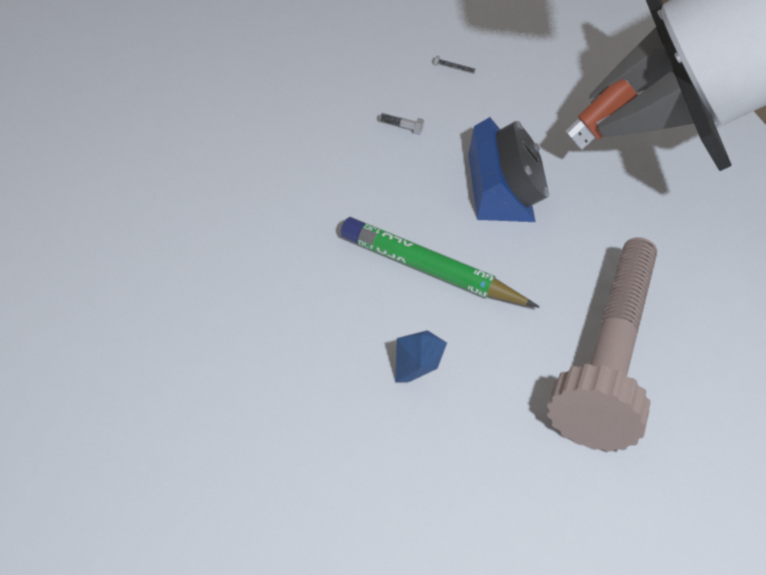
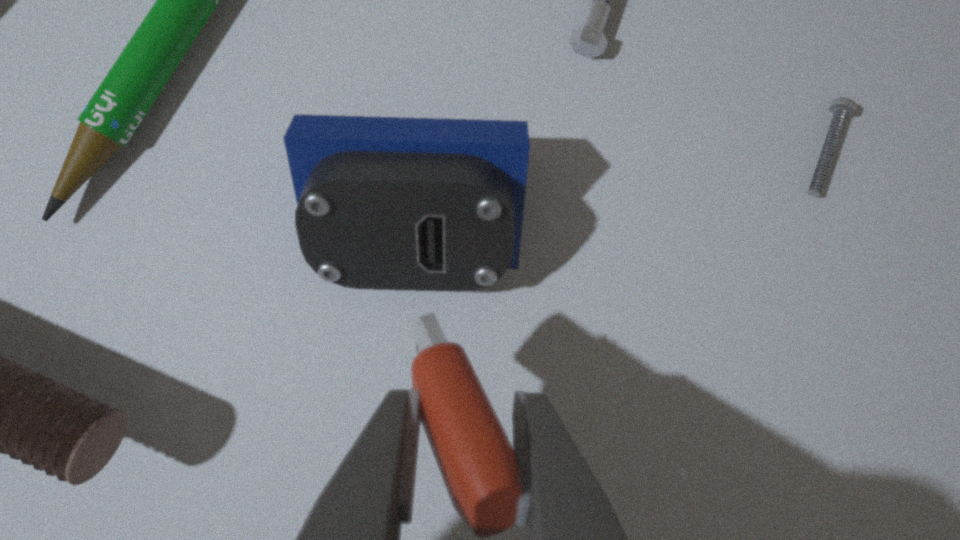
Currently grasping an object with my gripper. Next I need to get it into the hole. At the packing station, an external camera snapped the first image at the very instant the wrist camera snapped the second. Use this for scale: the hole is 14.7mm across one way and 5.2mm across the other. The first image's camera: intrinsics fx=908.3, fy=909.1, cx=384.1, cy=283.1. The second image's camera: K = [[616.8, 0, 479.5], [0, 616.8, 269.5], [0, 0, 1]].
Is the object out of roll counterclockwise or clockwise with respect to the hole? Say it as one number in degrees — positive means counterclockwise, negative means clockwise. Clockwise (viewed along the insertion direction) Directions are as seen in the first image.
0

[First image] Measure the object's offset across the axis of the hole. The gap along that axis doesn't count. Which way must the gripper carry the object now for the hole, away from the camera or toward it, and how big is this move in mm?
Toward the camera, 4 mm.

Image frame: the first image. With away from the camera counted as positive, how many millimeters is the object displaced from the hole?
4 mm

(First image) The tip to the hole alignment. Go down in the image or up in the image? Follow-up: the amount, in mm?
up, 5 mm

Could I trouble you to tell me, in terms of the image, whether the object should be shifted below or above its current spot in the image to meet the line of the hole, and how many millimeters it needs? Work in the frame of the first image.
Above, 5 mm

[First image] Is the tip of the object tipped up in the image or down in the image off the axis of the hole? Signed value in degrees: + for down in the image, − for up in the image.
16

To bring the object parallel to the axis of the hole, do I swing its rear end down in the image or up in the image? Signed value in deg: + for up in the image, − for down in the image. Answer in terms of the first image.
-16

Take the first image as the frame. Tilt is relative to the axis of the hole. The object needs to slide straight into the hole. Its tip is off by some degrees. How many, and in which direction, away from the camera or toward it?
15 degrees, toward the camera.

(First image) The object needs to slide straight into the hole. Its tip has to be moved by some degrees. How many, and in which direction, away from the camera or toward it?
15 degrees, away from the camera.

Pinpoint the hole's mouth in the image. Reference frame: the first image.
[531, 153]

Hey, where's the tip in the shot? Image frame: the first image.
[574, 141]

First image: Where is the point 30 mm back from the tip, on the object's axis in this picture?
[620, 98]

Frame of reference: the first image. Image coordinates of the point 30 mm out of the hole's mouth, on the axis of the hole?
[584, 124]

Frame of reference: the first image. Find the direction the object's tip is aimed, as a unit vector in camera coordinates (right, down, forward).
[-0.71, 0.68, 0.19]

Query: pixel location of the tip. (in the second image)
[423, 341]

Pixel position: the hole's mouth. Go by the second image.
[430, 244]

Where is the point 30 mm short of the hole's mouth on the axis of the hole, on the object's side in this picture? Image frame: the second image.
[419, 355]

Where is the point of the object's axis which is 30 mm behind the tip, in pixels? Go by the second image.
[480, 472]

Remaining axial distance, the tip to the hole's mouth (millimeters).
21 mm

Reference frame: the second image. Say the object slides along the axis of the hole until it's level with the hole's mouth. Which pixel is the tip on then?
[430, 267]

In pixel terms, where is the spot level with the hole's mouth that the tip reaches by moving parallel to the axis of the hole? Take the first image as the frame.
[537, 161]

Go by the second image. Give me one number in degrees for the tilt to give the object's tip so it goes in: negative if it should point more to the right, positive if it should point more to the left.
-21°
